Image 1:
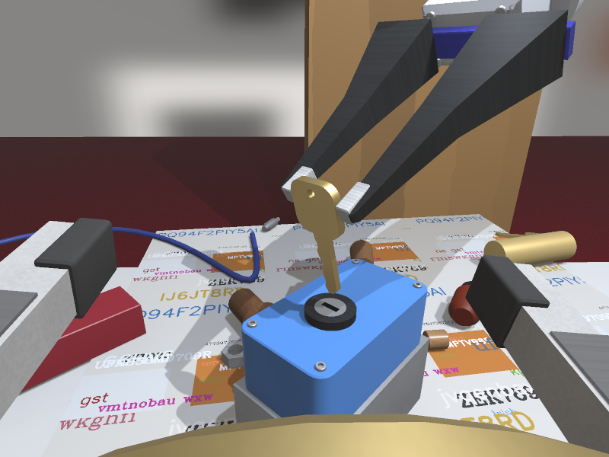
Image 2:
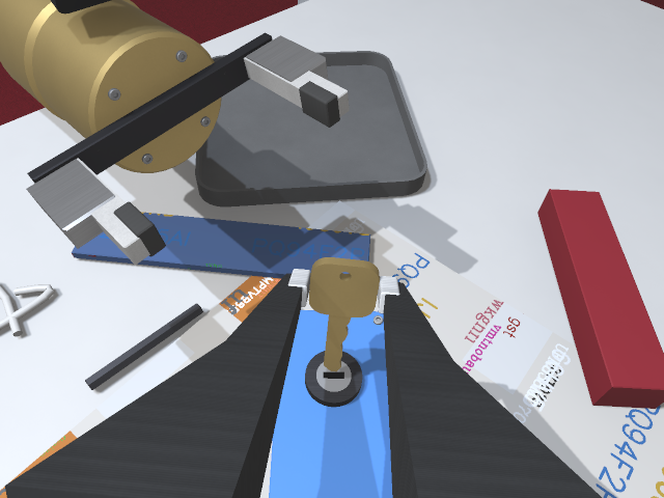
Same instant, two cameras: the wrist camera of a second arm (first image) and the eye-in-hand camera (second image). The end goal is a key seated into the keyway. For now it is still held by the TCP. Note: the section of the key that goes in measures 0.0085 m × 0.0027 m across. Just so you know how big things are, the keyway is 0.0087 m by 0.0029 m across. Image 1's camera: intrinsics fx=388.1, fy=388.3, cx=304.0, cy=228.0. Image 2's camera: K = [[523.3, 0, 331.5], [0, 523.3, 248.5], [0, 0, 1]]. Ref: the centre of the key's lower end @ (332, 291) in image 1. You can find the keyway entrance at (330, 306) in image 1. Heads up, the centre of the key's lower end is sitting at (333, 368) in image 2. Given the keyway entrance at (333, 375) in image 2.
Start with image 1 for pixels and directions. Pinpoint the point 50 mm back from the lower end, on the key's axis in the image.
(314, 192)

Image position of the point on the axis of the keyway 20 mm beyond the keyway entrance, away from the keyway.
(331, 268)

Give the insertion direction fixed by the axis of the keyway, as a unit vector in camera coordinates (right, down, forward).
[0.00, 0.92, 0.39]

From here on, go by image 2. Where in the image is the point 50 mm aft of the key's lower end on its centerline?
(345, 273)

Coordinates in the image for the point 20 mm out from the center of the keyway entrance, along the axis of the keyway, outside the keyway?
(336, 352)

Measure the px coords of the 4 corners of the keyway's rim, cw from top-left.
(323, 371), (344, 372), (344, 378), (323, 378)

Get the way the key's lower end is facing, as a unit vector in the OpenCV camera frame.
[-0.08, 0.79, 0.61]

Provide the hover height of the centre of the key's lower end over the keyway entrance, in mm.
8 mm

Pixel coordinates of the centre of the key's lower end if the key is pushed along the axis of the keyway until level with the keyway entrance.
(332, 377)

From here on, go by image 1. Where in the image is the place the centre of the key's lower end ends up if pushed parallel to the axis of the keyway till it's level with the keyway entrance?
(332, 306)

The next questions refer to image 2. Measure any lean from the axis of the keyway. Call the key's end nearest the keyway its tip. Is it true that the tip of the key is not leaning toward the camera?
No

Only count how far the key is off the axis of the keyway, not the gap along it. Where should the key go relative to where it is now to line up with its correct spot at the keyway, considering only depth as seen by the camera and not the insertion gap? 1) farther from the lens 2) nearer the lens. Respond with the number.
1

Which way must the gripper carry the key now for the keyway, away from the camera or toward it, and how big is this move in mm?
Away from the camera, 1 mm.

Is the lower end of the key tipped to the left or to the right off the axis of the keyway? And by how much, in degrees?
left, 1°
